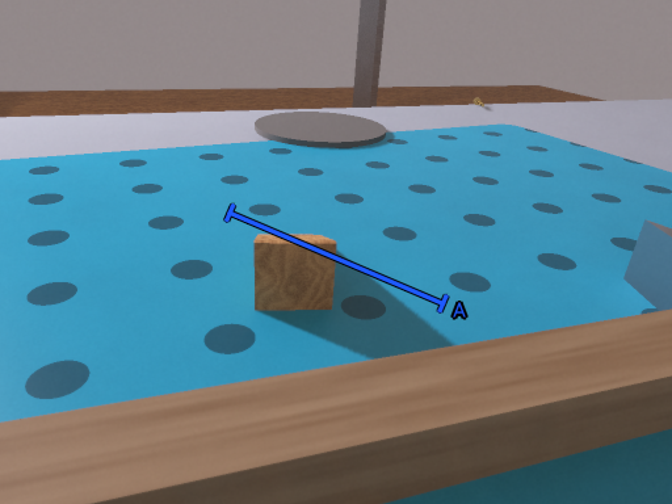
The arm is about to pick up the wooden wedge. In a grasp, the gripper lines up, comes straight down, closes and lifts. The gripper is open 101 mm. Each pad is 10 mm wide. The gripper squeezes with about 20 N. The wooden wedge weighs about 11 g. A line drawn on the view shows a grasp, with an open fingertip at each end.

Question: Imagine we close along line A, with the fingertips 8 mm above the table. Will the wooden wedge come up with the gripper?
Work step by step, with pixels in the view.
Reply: Open fingertips: [229, 212] and [443, 303]
Way in: clear.
The fingers overlap it by 9 mm from their tips.
They meet a corner or a slope.
That's too steep for friction to hold.
Answer: No
